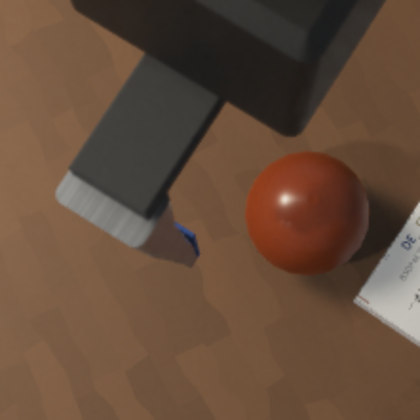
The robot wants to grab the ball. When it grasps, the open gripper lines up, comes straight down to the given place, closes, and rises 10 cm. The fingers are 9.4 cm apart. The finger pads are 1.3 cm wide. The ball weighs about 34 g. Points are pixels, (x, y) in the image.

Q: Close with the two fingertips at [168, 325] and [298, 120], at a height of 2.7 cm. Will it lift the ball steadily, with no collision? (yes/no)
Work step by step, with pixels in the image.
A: Way in: clear.
The fingers overlap it by 1.5 cm from their tips.
They only catch its edge, so the first finger pushes it aside.
Answer: no
